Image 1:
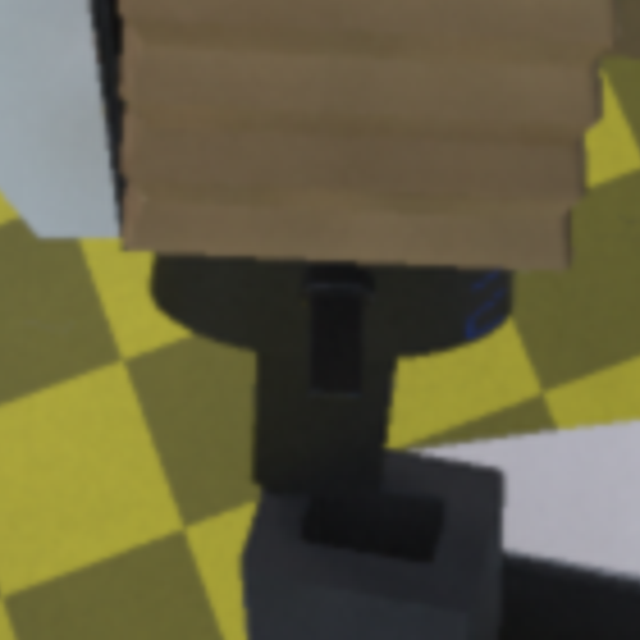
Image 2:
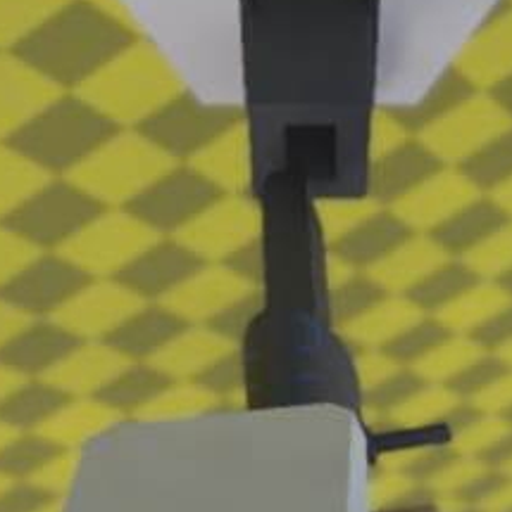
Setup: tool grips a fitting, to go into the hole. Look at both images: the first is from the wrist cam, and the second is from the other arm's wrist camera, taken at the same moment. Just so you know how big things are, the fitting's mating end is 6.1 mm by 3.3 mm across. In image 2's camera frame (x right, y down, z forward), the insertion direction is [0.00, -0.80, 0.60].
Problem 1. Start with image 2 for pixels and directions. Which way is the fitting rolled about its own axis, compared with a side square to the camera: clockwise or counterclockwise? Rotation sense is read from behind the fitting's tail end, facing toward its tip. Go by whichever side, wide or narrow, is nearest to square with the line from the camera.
counterclockwise
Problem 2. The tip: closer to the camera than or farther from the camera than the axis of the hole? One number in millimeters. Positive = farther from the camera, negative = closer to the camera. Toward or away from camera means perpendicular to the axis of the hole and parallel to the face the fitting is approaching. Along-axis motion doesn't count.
3.1
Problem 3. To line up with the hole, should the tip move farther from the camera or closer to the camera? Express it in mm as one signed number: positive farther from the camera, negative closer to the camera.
-3.1
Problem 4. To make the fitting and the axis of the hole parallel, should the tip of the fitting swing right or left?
right
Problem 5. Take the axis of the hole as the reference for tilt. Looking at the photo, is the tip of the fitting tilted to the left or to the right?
To the left.
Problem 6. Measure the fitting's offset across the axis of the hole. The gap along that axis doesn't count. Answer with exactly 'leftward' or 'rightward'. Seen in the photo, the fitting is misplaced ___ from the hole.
leftward
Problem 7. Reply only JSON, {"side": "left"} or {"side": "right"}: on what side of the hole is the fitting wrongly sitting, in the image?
{"side": "left"}
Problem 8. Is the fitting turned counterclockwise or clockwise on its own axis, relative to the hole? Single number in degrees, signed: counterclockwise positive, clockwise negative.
13
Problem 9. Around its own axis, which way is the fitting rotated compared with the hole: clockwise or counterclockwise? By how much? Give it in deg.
13° counterclockwise
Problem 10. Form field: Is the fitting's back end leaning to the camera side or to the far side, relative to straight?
The back end leans 5° to the camera side.
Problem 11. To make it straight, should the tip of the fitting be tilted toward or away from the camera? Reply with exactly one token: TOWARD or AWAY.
TOWARD
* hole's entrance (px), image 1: (373,518)
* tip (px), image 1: (315,476)
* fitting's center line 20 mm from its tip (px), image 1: (337,231)
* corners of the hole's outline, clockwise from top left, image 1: (316,476), (448,500), (432,562), (298,537)
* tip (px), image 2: (291,188)
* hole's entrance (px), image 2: (309,154)
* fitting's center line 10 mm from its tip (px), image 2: (298,306)
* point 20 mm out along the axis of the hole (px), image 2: (309,422)
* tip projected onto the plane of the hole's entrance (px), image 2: (291,180)
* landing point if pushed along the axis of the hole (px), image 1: (315,484)
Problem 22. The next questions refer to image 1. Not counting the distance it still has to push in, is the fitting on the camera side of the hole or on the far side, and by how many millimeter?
On the far side, 2.1 mm.
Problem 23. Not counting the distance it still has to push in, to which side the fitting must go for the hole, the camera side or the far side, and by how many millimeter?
To the camera side, 2.1 mm.
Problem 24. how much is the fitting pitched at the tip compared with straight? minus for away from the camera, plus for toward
-4°
